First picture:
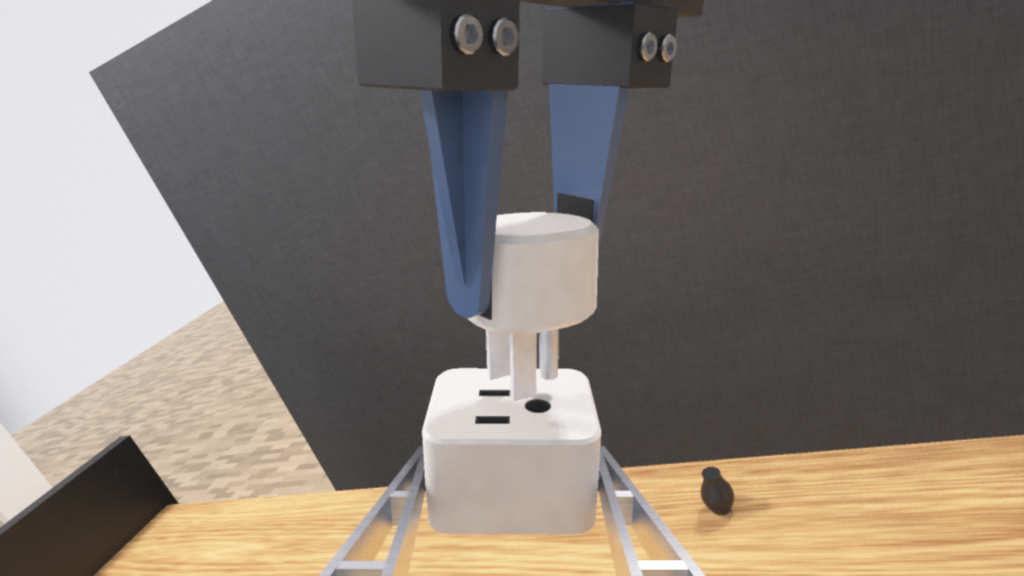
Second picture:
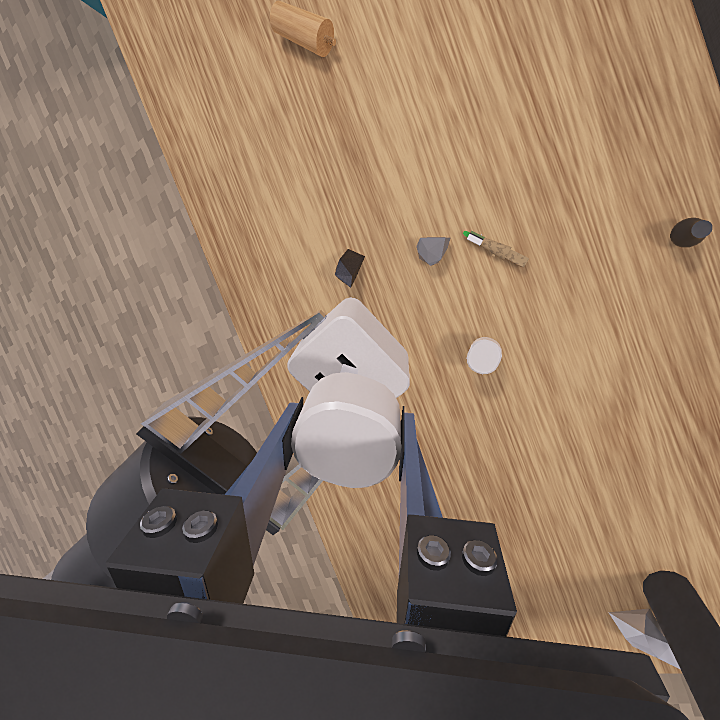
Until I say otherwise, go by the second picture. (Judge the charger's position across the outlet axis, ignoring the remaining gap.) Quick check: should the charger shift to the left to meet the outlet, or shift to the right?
It should shift to the left.
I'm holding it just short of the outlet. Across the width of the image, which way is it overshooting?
To the right.
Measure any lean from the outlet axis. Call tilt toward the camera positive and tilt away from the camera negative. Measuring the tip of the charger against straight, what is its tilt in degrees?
-2.3°
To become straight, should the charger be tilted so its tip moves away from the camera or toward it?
It should be tilted so its tip moves toward the camera.
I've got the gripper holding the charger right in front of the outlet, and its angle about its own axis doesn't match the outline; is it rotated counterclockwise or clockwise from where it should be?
It's rotated 28.6° counterclockwise from where it should be.
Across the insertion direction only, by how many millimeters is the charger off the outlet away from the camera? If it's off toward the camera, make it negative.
-2 mm
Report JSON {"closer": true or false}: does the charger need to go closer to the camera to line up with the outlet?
{"closer": false}
